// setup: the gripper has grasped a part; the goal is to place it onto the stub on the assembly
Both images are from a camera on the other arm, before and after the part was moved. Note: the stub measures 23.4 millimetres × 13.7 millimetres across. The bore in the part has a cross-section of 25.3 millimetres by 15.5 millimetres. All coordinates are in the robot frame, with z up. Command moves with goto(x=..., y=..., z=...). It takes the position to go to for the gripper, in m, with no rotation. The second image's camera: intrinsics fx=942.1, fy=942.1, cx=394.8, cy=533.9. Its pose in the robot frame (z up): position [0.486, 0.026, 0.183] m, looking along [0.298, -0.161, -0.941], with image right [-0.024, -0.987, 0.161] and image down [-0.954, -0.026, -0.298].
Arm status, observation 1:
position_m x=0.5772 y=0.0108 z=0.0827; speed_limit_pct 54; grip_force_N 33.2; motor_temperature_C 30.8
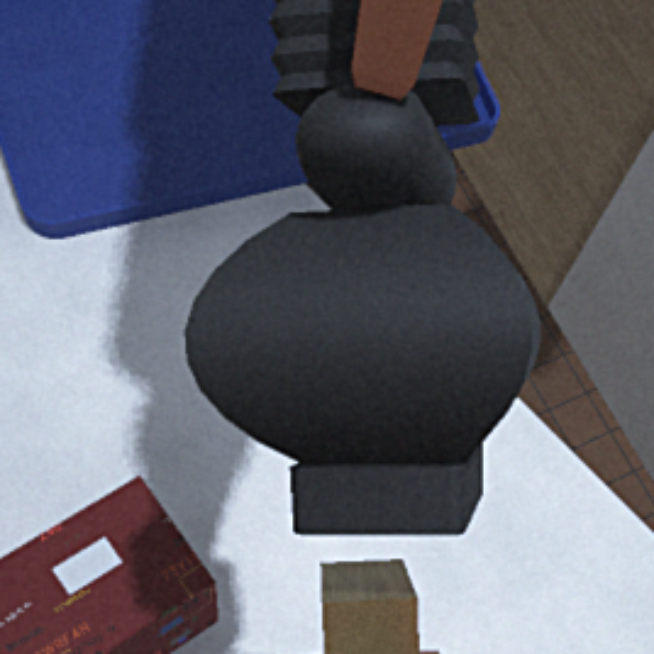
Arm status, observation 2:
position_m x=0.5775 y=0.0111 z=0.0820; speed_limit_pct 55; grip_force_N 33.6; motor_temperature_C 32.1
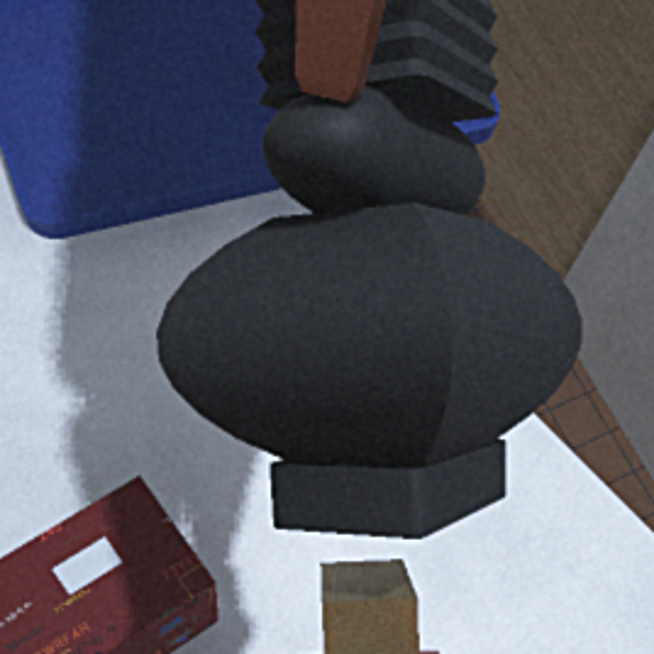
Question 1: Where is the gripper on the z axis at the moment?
0.0820 m

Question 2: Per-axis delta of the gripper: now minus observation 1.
x=0.0003 y=0.0003 z=-0.0007
